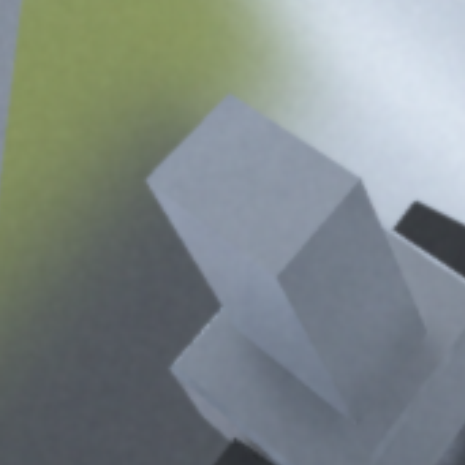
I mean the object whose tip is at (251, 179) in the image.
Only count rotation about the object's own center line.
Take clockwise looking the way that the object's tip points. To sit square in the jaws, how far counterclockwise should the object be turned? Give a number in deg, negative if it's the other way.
-5.8
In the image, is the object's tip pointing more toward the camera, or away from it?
toward
